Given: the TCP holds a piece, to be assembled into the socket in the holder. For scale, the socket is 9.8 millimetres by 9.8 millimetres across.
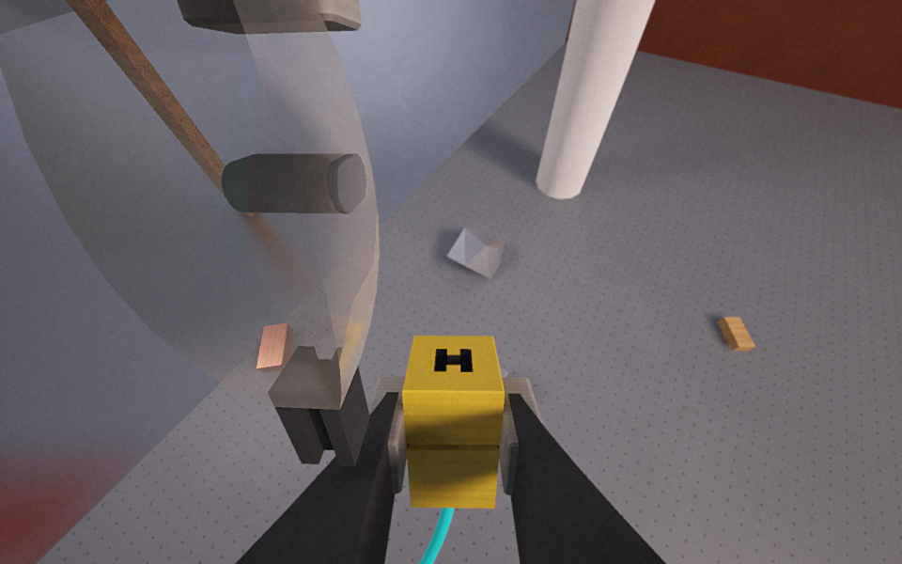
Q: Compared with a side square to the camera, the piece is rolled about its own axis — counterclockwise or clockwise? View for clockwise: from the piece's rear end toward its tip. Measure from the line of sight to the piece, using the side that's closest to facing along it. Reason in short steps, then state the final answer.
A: Across its tip, its midline runs from (315, 439) to (362, 441)
Square to the camera, that would run from (313, 453) to (362, 428)
So it's rolled about 35° clockwise
Final answer: Clockwise

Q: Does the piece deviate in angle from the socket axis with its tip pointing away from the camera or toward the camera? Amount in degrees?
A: Away, 9 deg

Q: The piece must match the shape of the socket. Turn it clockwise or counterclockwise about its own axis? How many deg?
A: Counterclockwise, 3 deg

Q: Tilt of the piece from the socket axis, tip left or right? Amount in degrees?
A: Right, 2 deg

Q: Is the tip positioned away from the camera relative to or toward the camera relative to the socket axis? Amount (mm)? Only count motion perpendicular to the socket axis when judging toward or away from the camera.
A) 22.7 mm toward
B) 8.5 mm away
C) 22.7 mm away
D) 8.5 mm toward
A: A

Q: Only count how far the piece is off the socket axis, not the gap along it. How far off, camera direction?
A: 22.7 mm too close to the camera.
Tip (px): (338, 440)
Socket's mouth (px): (453, 359)
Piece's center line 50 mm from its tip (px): (240, 151)
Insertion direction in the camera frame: [0.00, 0.92, 0.39]
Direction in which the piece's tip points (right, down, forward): [0.01, 0.85, 0.53]
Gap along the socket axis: 2.1 mm
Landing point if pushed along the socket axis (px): (340, 448)
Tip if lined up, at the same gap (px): (453, 353)
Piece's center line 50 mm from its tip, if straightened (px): (282, 145)
